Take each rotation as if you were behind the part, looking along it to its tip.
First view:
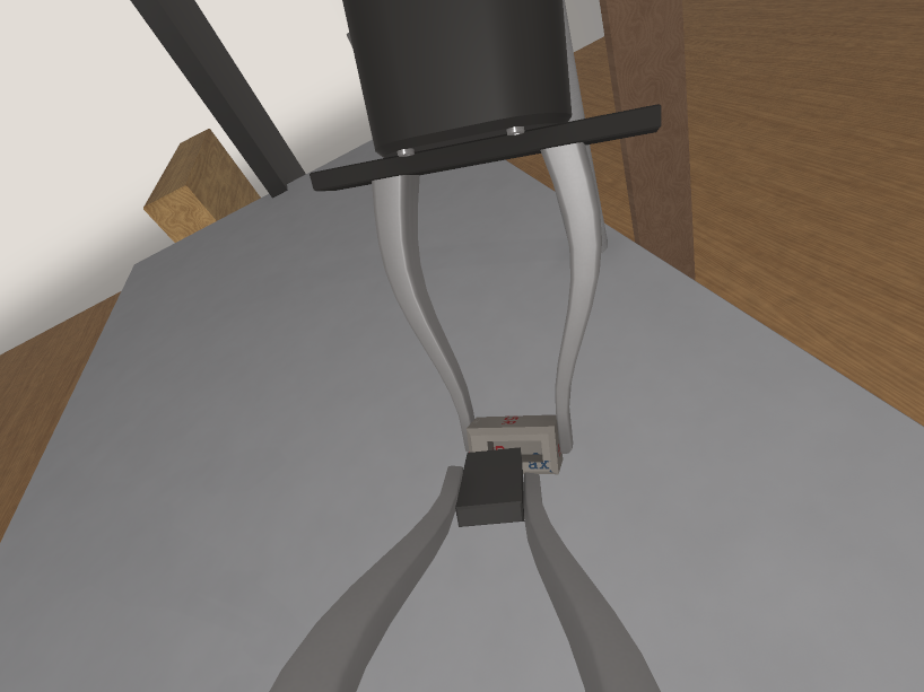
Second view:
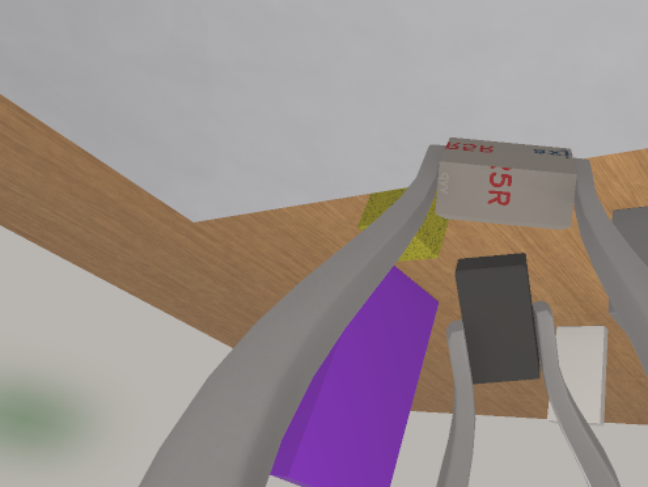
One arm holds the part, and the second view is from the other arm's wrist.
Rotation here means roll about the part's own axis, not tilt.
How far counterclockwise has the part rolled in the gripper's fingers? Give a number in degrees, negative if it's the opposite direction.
12
